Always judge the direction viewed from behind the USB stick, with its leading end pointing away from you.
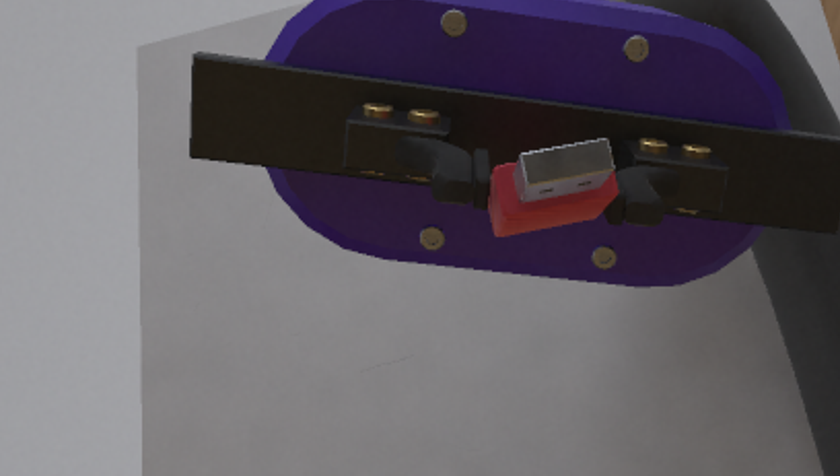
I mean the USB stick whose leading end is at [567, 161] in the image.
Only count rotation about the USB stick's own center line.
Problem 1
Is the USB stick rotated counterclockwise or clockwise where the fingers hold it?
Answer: clockwise
